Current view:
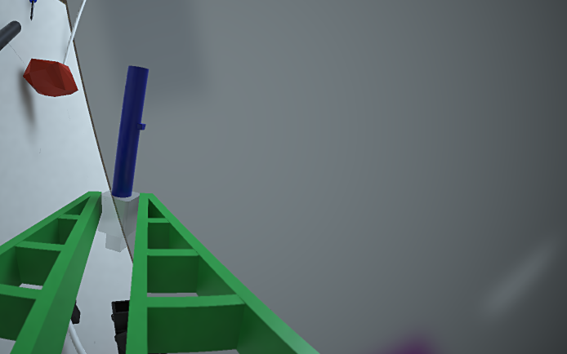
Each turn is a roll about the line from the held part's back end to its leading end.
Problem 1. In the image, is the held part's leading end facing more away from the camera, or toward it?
Away

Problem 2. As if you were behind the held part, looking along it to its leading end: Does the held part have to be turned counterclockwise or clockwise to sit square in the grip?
Counterclockwise
